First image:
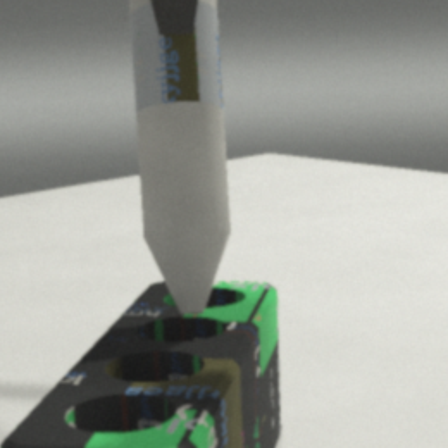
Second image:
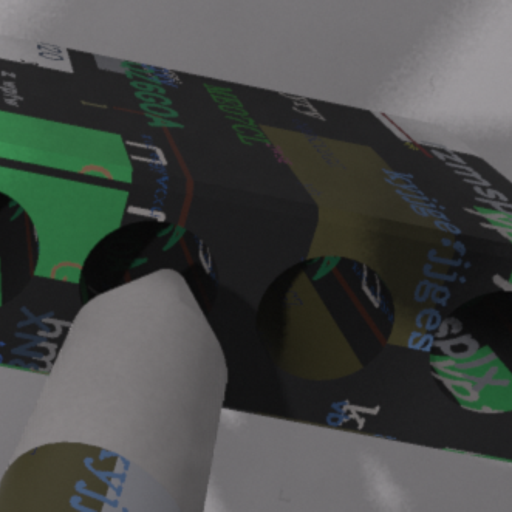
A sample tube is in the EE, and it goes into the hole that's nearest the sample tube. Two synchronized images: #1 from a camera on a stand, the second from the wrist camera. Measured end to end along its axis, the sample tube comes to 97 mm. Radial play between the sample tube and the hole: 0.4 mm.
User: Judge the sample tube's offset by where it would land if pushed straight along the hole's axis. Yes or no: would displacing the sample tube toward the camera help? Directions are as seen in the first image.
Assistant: No
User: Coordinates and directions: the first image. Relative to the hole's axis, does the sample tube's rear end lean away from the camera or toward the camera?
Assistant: away
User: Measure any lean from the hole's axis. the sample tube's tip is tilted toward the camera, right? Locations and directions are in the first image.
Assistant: yes
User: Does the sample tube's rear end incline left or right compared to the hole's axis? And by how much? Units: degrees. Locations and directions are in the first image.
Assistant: left, 1 degree
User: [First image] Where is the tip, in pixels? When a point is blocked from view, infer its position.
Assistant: (192, 313)
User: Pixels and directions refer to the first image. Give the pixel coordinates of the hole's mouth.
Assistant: (182, 328)
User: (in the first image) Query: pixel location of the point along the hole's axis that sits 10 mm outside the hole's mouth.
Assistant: (180, 288)
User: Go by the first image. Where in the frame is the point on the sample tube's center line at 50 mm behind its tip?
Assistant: (179, 107)
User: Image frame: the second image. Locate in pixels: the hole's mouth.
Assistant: (148, 284)
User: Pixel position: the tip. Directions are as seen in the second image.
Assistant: (168, 285)
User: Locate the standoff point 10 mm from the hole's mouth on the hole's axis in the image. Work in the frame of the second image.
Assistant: (160, 322)
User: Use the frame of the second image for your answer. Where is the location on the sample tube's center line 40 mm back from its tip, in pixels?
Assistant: (110, 473)
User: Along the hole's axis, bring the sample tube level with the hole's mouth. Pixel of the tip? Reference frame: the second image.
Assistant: (163, 270)
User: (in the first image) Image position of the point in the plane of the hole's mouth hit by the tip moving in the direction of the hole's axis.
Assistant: (192, 330)
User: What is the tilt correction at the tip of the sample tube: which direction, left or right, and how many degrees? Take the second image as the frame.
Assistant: Left, 19°
